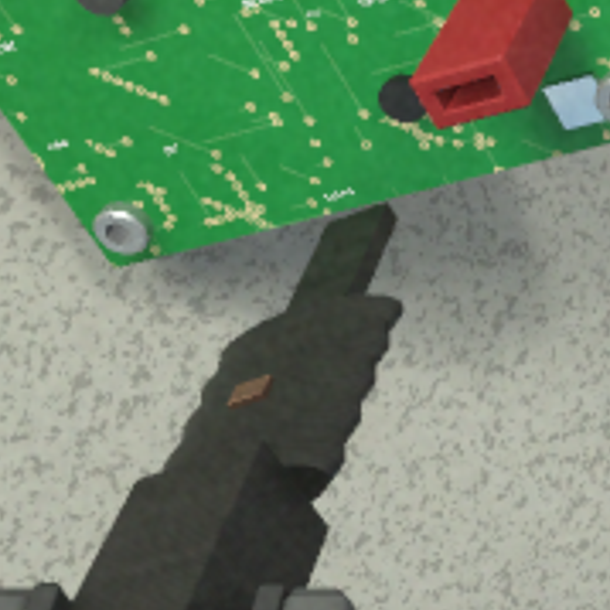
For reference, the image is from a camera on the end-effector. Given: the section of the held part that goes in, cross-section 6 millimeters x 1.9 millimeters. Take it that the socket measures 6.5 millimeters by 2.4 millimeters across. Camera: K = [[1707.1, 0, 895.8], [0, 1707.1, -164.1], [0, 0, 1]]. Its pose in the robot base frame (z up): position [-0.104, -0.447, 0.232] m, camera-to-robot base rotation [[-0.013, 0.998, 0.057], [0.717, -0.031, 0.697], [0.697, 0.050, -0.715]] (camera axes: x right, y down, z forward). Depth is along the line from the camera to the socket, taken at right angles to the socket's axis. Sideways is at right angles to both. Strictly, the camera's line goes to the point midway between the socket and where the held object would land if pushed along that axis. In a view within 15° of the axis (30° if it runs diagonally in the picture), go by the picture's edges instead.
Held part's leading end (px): (363, 219)
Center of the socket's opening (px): (468, 95)
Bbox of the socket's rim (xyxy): [432, 77, 504, 113]
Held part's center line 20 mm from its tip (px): (289, 382)
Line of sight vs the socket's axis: 41°
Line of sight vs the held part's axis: 41°
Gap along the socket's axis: 16.3 mm
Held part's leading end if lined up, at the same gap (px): (407, 207)
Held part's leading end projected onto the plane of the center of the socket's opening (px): (427, 106)
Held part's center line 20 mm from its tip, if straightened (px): (265, 390)
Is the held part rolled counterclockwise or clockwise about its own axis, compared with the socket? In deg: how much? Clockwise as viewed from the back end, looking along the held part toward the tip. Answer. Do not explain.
2° counterclockwise
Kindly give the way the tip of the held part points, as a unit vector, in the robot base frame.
[-0.37, 0.65, -0.67]
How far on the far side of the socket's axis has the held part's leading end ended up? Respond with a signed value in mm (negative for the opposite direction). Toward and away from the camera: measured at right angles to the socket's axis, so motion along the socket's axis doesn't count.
3.5
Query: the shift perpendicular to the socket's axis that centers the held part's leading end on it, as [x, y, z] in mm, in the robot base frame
[-1.4, 2.2, 3.6]
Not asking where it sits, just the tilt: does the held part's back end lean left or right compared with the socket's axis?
Right
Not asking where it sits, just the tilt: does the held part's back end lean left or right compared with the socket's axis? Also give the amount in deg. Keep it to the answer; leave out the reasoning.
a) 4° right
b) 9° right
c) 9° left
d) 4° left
a
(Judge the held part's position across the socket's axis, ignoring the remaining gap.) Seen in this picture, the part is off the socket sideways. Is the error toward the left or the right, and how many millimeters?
Toward the left, 2.8 mm
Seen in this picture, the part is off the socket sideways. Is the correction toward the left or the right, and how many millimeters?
Toward the right, 2.8 mm
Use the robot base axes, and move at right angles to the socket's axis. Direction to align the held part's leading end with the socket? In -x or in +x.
-x
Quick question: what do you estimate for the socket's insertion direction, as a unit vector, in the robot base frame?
[-0.41, 0.70, -0.58]
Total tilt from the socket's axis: 6°
